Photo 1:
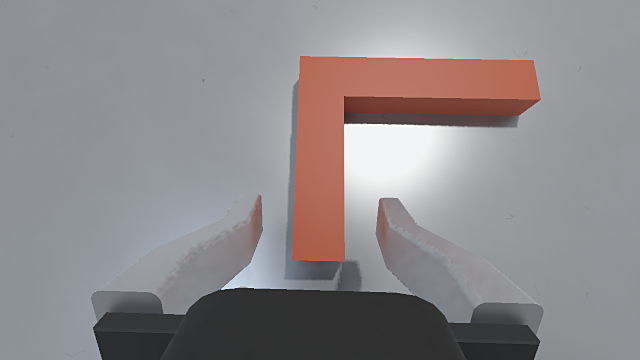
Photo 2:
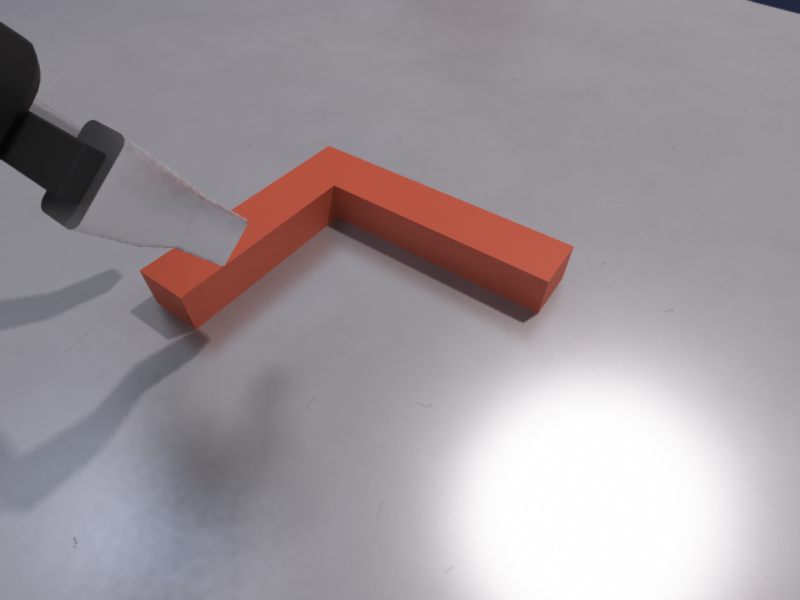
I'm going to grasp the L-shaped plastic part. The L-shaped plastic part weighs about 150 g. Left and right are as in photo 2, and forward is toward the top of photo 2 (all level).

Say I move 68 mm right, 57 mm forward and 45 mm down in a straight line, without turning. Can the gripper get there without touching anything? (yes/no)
no
